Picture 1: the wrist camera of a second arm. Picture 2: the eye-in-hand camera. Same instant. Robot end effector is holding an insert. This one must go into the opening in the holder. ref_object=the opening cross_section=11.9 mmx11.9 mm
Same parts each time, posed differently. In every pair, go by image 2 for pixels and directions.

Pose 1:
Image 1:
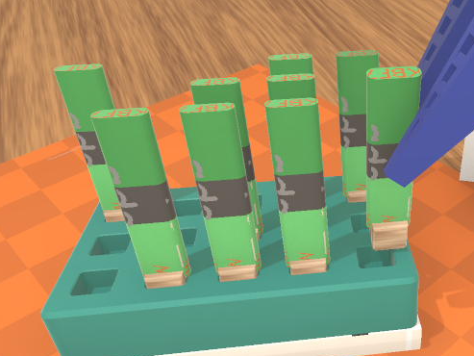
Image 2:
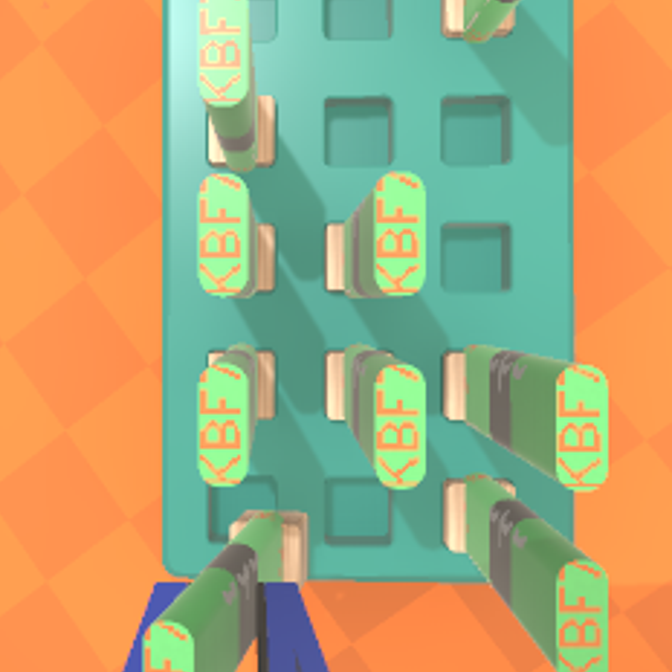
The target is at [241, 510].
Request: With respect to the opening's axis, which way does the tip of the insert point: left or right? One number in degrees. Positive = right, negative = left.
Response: +11

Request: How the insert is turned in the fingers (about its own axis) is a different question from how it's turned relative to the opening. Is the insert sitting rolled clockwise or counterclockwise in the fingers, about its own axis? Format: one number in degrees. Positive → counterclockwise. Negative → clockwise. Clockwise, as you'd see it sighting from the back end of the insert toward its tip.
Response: 0
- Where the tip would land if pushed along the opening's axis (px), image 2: [276, 539]
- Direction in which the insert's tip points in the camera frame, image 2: [0.24, 0.01, 0.97]

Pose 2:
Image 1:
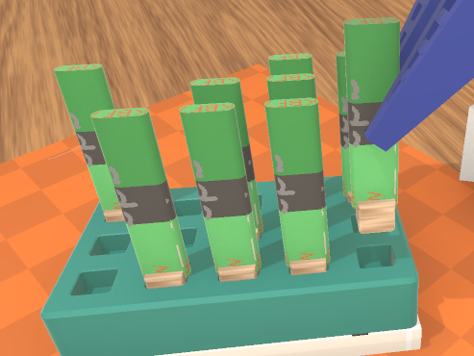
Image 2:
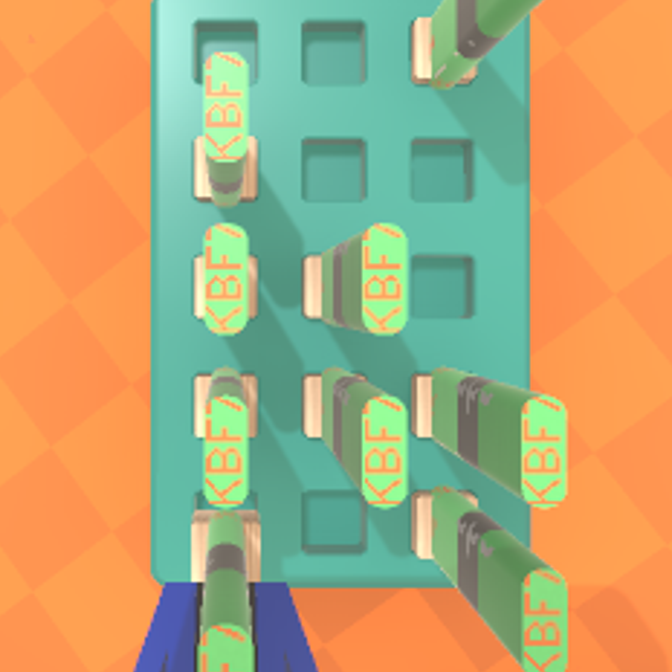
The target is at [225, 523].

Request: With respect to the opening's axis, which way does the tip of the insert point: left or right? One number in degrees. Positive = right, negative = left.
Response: 0

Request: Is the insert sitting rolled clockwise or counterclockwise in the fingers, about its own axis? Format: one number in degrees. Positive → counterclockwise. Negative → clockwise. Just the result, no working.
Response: 0
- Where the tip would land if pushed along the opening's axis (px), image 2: [225, 523]
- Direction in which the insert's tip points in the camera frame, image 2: [0.00, 0.01, 1.00]

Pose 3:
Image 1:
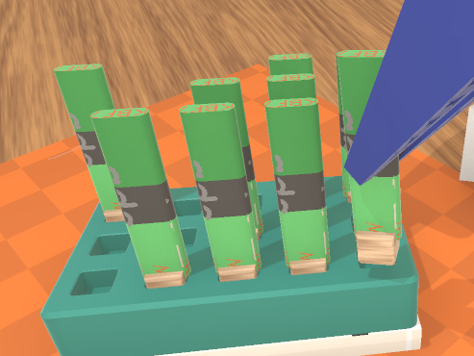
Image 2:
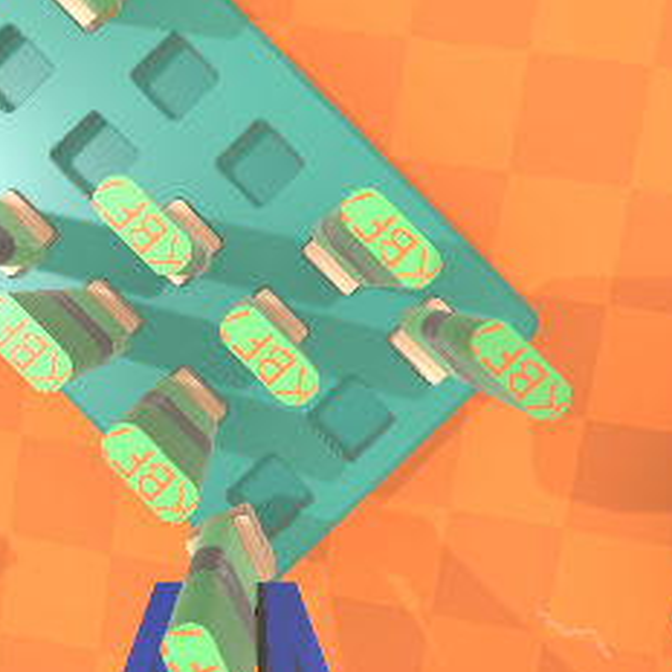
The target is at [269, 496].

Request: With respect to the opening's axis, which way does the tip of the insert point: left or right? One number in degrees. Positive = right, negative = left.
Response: +1

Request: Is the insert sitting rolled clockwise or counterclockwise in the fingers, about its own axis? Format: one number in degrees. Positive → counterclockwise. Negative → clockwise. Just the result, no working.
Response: +26
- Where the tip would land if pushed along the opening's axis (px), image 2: [234, 531]
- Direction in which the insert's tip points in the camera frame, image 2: [0.05, 0.02, 1.00]

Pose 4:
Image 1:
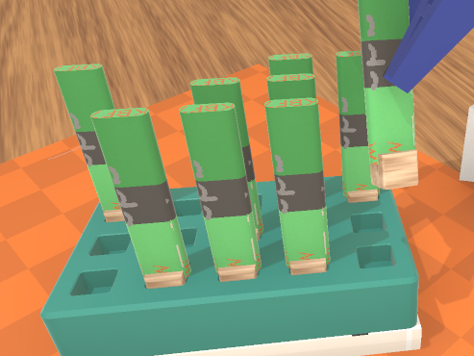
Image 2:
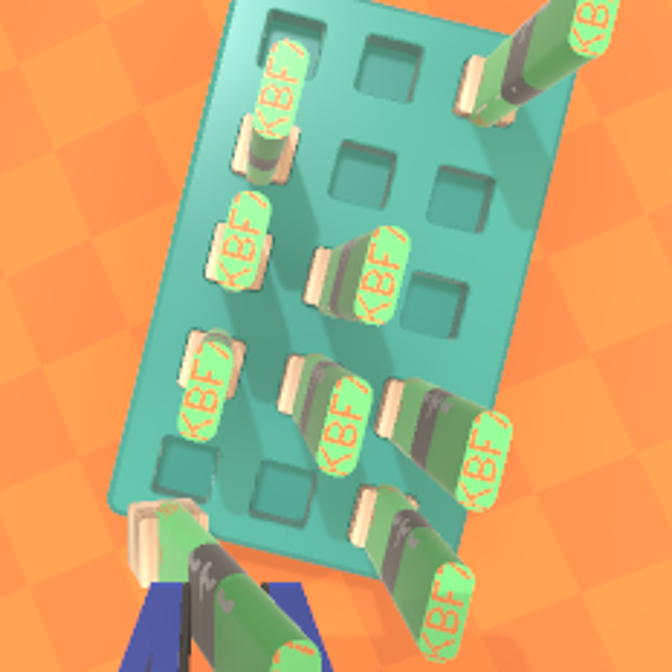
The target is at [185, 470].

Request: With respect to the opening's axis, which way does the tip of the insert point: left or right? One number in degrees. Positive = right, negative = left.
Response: -18

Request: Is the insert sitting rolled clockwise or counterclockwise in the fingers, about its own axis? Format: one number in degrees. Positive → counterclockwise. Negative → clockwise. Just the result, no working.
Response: -1
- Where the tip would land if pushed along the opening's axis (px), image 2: [170, 496]
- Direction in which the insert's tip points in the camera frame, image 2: [-0.31, -0.06, 0.95]
